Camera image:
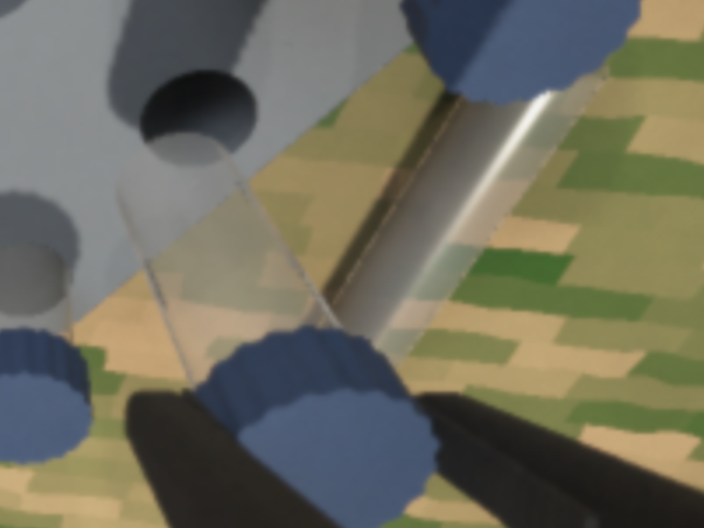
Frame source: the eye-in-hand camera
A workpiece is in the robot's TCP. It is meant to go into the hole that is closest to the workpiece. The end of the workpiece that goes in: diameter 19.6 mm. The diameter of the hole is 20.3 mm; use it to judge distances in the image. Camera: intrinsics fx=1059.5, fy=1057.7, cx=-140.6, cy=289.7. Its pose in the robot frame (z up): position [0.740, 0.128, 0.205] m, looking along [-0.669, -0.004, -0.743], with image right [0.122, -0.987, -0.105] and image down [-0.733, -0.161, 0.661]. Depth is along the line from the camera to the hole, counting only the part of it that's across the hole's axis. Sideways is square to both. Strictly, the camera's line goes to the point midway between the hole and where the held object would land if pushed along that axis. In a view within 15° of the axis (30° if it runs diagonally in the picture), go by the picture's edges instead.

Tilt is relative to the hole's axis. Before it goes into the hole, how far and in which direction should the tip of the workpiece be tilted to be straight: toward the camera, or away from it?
5° toward the camera
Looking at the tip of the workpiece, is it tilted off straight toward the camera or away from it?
Away
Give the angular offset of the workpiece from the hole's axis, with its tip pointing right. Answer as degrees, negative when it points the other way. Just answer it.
-8
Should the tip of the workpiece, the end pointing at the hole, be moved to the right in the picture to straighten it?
Yes
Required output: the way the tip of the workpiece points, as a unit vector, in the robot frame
[-0.15, 0.08, -0.99]
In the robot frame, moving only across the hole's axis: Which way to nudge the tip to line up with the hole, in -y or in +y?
-y
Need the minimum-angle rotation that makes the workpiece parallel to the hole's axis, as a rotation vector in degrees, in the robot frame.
[-5, -9, 0]
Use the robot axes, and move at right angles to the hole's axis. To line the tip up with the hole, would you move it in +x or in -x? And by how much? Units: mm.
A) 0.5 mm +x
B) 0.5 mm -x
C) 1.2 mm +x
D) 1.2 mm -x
C
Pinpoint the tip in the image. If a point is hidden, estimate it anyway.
(174, 184)
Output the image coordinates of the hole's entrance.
(198, 120)
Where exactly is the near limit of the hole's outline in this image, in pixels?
(188, 72)
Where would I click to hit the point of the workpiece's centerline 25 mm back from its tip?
(215, 265)
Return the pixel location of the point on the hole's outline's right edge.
(257, 105)
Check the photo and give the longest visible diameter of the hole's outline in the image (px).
120 px
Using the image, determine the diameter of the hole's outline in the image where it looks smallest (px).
94 px
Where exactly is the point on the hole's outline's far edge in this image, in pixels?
(207, 164)
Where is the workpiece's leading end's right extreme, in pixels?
(227, 167)
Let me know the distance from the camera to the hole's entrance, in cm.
20.0 cm
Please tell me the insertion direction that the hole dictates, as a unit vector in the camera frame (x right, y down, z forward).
[0.10, -0.66, 0.74]
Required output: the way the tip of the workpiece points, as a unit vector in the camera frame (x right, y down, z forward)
[0.00, -0.56, 0.83]
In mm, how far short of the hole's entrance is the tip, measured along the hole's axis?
19.6 mm
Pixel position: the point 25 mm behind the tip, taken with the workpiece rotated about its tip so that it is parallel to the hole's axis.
(193, 283)
